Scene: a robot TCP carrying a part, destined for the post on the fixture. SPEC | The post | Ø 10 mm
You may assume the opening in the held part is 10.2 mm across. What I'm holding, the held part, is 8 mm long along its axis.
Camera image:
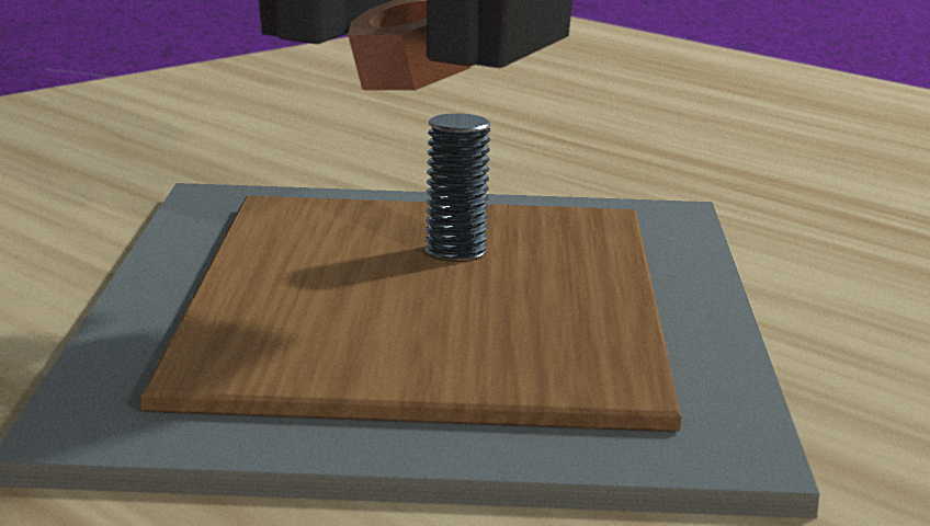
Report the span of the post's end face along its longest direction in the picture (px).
61 px
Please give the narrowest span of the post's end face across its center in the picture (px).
15 px
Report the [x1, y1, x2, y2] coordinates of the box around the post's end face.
[428, 112, 490, 128]
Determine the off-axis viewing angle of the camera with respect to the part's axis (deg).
72°
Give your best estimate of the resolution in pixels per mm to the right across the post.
6.4
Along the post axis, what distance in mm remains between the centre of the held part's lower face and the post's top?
11.1 mm
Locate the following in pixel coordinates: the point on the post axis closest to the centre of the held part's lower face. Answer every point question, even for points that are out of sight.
(461, 50)
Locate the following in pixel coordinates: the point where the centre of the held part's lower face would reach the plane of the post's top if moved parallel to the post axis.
(416, 142)
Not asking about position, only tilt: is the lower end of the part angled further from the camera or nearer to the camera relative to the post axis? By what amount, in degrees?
further, 6°
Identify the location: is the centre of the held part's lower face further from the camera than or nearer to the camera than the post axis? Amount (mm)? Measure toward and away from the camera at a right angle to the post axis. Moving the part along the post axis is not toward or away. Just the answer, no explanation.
nearer, 13.6 mm
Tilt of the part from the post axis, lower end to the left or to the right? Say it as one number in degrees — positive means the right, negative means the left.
14
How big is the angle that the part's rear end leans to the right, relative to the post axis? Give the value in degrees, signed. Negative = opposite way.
-14
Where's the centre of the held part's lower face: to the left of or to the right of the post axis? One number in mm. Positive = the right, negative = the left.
-6.4
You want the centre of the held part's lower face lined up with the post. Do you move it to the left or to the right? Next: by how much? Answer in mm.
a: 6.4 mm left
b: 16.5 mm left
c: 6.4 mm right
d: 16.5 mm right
c
